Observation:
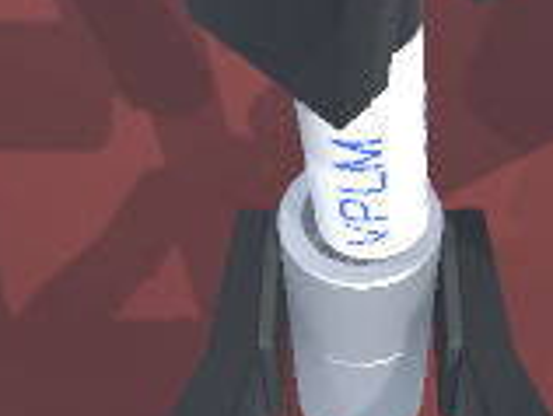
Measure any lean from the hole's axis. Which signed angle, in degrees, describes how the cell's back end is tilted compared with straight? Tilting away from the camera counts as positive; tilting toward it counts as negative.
+4°
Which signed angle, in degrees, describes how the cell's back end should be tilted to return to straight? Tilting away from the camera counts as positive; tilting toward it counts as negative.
-4°
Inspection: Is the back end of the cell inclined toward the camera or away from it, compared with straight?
The back end is inclined 4° away from the camera.
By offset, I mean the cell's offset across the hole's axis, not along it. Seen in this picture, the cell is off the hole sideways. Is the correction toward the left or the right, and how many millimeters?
Toward the left, 1.6 mm
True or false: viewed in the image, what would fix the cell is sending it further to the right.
False
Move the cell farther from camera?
Yes
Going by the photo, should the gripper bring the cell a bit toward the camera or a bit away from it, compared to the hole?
A bit away from the camera, 5.5 mm.
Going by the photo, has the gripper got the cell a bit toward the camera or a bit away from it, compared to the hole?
A bit toward the camera, 5.5 mm.
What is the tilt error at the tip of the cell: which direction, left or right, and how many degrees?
Right, 4°
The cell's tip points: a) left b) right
b
